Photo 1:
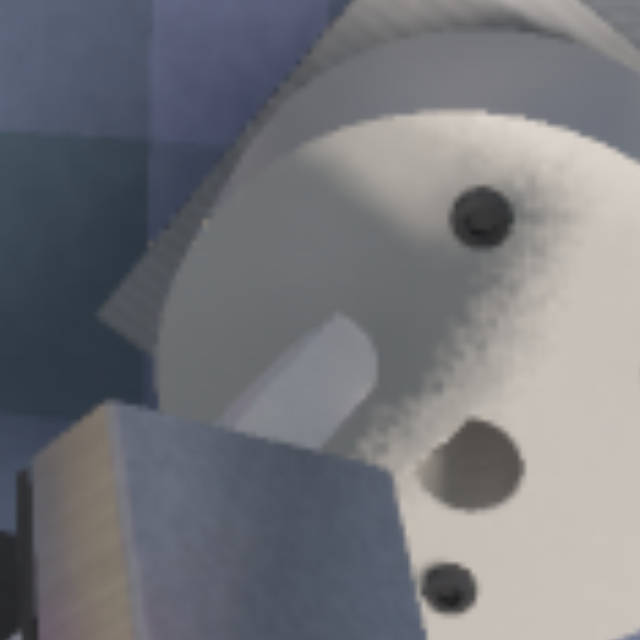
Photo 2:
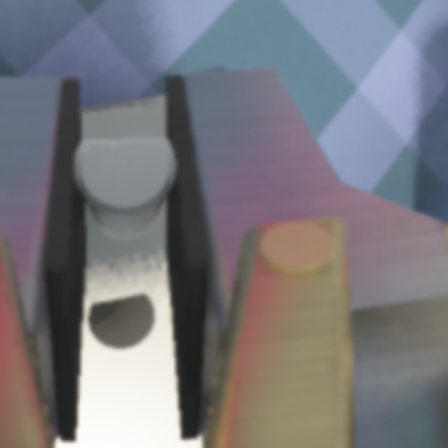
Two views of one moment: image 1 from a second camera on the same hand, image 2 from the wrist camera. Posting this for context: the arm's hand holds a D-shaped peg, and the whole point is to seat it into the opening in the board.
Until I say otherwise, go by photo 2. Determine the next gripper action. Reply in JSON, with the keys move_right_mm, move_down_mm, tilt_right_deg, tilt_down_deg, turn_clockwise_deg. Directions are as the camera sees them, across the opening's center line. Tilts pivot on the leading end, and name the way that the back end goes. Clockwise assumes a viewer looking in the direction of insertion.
{"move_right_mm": 0.0, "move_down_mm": 14.2, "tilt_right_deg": 14, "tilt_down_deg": 9, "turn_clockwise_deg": -9}

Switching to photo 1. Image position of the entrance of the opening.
(466, 466)

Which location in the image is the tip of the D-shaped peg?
(333, 351)

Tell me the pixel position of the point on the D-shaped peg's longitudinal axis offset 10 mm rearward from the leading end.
(268, 422)

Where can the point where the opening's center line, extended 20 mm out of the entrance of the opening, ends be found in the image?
(432, 626)

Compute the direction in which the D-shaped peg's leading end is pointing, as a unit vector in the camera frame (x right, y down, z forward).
[0.48, -0.58, 0.66]

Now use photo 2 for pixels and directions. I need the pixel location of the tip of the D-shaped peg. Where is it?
(125, 210)

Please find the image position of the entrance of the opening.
(122, 317)

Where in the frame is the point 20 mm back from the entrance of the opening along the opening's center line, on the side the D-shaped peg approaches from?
(171, 349)

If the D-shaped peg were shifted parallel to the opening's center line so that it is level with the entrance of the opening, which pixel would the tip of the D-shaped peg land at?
(121, 209)

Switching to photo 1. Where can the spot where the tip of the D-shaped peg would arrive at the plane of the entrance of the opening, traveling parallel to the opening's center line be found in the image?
(338, 338)

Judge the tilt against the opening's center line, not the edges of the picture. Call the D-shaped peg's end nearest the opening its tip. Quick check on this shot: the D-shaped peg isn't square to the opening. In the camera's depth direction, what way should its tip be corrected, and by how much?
Away from the camera, 7°

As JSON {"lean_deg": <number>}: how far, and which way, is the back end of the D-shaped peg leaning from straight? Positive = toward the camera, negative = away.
{"lean_deg": -7}
